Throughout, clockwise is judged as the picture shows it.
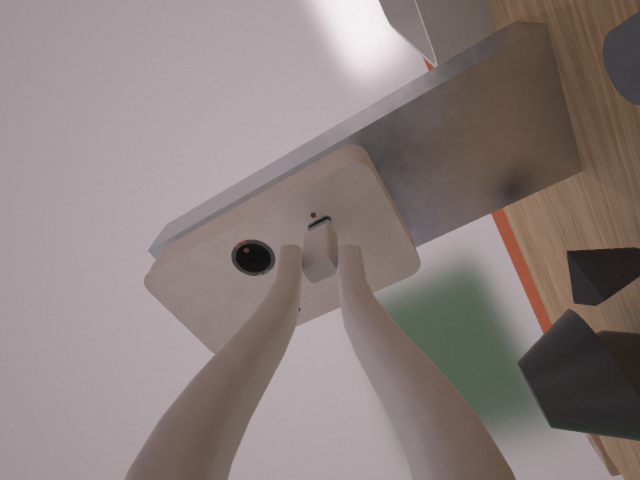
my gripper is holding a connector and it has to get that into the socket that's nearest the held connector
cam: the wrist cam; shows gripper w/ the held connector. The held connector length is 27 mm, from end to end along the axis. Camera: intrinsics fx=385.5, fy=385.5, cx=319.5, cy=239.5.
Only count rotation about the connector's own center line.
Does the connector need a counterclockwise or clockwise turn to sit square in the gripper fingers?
clockwise
